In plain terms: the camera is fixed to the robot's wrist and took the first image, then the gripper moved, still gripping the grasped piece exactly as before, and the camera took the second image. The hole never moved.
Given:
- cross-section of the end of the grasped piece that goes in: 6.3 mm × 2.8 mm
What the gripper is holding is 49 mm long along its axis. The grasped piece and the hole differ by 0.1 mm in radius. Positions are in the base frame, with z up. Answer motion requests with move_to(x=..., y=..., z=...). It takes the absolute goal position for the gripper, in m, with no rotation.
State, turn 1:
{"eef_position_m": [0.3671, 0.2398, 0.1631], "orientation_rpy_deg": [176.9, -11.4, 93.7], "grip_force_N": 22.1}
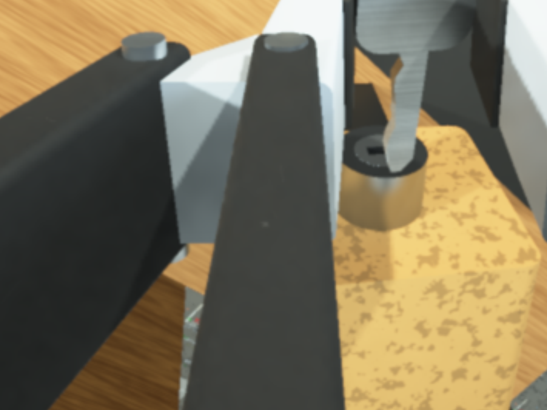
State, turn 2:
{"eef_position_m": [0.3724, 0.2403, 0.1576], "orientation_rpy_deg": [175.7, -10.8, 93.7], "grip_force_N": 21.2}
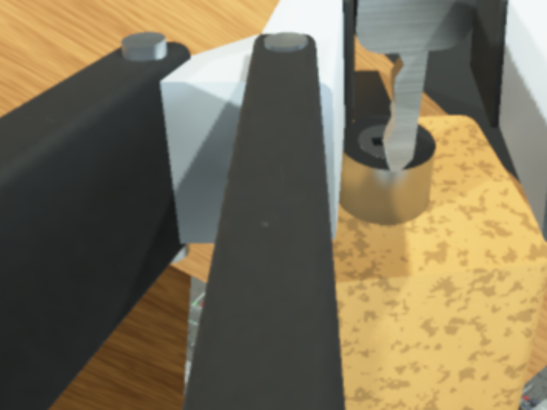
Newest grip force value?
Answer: 21.2 N
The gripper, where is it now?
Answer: [0.3724, 0.2403, 0.1576]
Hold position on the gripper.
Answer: move_to(x=0.3724, y=0.2403, z=0.1576)
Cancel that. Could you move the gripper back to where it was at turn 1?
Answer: move_to(x=0.3671, y=0.2398, z=0.1631)
